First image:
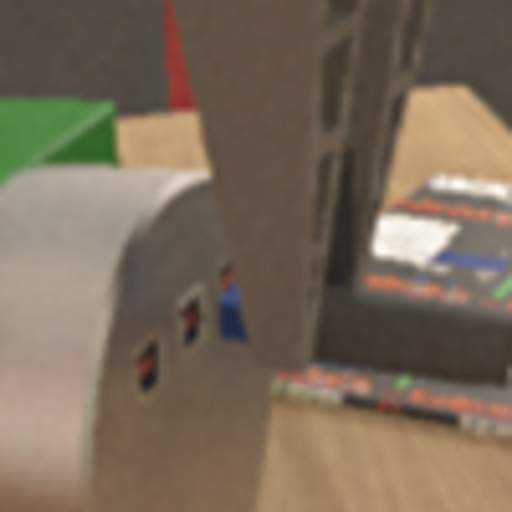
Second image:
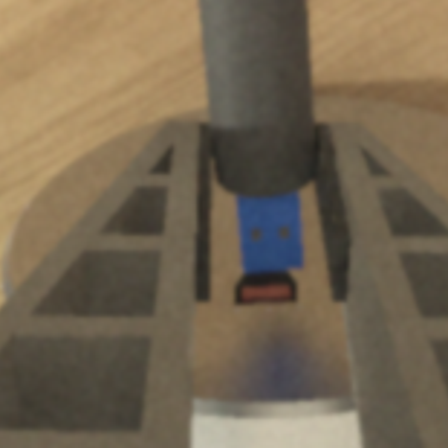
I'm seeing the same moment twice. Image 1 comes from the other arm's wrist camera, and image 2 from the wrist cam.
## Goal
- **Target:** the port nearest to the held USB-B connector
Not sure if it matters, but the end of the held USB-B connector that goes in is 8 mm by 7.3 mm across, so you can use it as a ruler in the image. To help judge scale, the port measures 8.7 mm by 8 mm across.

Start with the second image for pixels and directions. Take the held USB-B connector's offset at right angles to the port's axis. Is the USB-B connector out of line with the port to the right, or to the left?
right

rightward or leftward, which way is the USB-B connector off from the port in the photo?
rightward

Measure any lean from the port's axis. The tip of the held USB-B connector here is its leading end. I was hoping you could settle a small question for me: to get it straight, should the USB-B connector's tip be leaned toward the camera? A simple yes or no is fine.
No

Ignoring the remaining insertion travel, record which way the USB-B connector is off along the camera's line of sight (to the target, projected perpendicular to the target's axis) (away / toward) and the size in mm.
Toward, 3 mm

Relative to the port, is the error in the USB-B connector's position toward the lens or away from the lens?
Toward the lens

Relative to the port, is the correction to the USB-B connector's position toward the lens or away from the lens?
Away from the lens
